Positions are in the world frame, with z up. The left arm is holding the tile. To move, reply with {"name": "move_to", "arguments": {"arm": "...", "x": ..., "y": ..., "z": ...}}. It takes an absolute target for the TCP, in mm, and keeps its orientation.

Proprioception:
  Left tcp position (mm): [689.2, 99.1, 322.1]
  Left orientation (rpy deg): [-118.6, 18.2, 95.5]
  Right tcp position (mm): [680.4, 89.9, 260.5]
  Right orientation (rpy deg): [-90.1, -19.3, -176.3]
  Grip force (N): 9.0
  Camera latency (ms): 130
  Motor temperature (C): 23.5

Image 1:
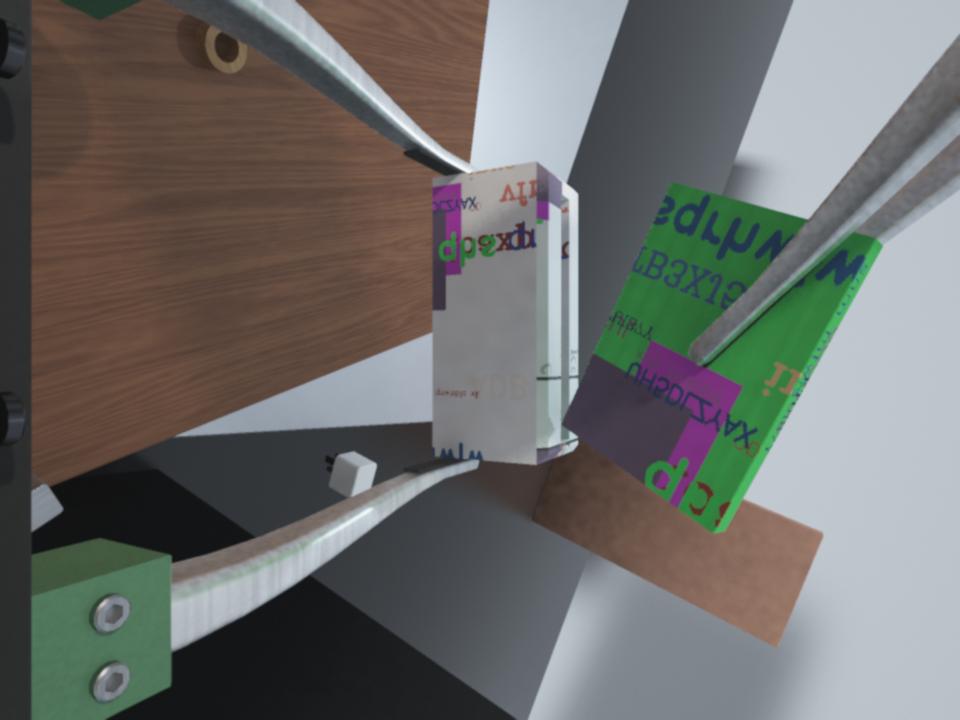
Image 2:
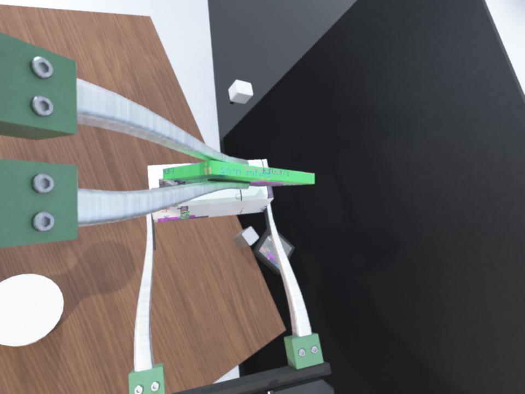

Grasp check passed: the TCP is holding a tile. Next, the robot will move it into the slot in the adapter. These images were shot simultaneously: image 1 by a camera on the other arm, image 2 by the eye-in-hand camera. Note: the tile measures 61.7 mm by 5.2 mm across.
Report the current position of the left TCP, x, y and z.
[689.2, 99.1, 322.1]
